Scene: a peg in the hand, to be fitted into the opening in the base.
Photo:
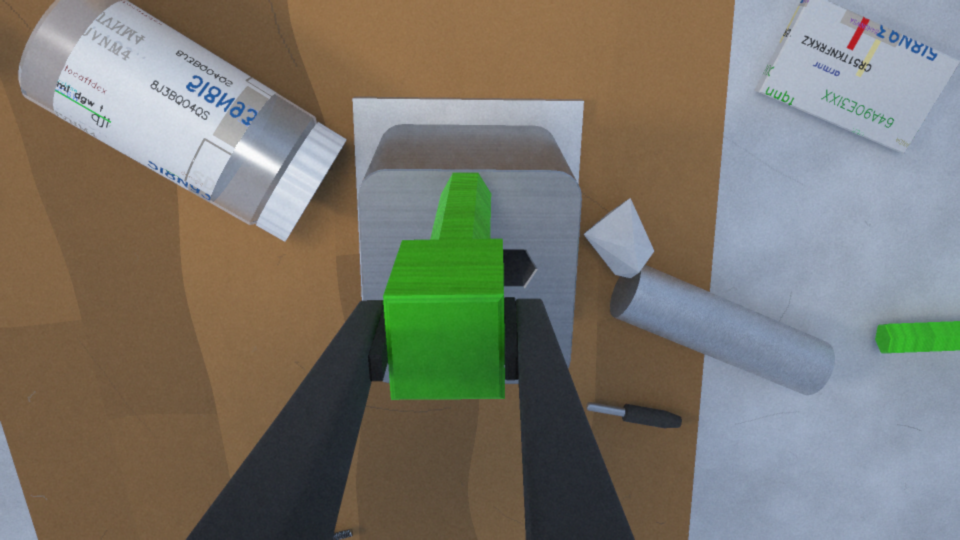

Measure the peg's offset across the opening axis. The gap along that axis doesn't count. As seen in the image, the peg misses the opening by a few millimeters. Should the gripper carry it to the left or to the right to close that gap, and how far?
To the right, 11.6 mm

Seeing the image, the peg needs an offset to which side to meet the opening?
The right

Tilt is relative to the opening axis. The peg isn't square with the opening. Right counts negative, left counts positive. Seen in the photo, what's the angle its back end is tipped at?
3°

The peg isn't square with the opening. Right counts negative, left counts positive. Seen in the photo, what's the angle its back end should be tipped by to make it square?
-3°

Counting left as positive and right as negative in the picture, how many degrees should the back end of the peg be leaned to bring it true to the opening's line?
-3°

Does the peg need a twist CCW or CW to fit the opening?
It needs a 2° twist CW.

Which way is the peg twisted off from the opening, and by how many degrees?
Counterclockwise, 2°

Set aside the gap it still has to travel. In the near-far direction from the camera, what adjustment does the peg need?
Move it farther from the camera.
